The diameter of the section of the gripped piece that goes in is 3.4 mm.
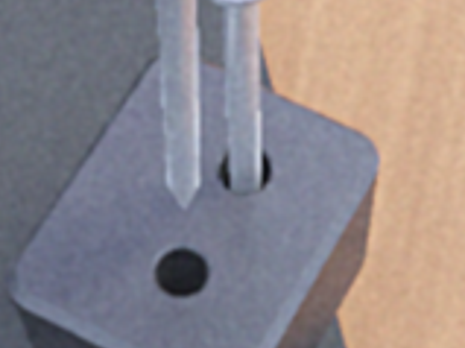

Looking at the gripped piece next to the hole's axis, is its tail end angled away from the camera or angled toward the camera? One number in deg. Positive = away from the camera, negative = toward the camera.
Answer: 3.2
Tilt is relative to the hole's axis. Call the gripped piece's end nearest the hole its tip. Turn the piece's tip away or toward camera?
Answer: away
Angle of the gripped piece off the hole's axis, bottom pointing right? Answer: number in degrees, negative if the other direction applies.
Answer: -2.4
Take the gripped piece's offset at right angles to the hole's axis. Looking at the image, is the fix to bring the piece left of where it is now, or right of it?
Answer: The fix is to bring it left.
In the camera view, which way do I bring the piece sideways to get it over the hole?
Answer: To the left
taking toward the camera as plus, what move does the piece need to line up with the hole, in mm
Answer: +5.6 mm
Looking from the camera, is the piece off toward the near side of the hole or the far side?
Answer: Far side
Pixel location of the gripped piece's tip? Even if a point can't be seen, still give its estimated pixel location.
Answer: (184,206)
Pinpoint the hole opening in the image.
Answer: (181,270)
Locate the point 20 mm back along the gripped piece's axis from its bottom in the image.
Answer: (180,93)
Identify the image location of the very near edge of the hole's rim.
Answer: (184,295)
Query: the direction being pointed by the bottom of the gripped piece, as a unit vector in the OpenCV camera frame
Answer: [-0.04, 0.45, 0.89]
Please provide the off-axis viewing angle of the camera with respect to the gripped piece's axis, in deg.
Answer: 31.9
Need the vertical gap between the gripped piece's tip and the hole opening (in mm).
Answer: 4.0
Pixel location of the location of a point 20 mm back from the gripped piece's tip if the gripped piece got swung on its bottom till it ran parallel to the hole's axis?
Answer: (172,104)
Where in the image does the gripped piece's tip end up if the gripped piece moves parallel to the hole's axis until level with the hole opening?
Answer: (186,224)
